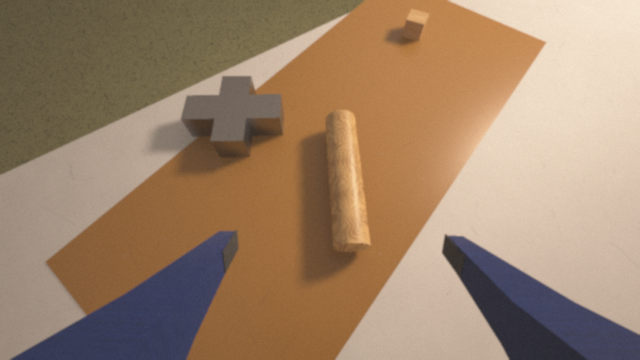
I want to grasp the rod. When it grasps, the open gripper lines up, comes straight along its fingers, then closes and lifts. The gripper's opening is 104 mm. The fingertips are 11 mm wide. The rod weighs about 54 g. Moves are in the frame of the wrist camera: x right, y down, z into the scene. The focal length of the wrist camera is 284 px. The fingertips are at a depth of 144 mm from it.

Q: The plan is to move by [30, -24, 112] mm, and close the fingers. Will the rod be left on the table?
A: No.
